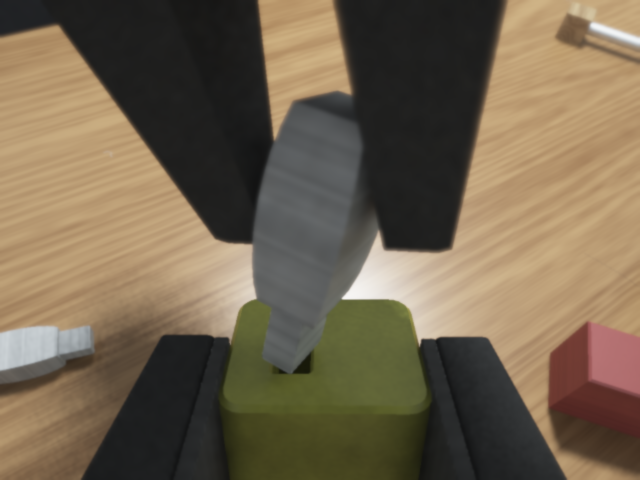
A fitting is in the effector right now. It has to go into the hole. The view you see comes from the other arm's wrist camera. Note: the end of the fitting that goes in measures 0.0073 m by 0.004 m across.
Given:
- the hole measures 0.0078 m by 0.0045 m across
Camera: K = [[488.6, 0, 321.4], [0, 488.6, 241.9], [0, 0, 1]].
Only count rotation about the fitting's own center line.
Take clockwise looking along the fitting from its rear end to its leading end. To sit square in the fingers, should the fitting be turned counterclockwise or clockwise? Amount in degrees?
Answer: 7° counterclockwise
